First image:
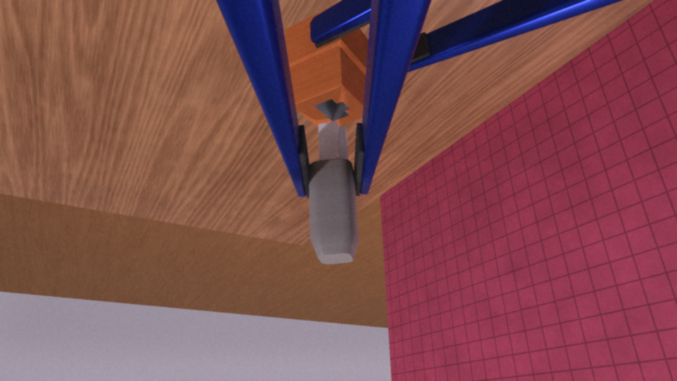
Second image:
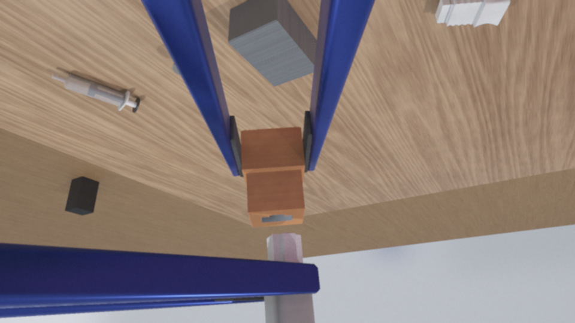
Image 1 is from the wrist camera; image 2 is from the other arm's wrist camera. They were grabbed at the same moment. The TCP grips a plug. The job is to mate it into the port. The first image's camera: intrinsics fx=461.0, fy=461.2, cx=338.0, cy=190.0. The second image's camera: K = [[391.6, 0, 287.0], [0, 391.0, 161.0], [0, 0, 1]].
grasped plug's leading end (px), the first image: (330, 130)
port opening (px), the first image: (332, 110)
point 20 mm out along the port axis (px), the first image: (334, 161)
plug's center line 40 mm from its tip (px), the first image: (334, 240)
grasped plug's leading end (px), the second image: (283, 236)
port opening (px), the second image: (277, 219)
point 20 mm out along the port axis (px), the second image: (280, 271)
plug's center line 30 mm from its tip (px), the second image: (289, 318)
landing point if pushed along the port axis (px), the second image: (282, 220)
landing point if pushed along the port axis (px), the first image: (329, 115)
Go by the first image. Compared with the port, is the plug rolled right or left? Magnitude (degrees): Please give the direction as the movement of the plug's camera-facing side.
right, 23°
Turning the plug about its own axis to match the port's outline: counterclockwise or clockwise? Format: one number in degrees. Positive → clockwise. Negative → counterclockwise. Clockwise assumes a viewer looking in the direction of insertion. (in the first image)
-23
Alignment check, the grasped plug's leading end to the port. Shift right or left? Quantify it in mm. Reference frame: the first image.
right, 0.8 mm
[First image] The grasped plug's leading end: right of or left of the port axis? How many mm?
left, 0.8 mm
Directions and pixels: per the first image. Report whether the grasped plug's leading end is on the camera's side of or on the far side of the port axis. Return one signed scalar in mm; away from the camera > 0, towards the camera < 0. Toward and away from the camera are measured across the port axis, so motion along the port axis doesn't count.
+2.9
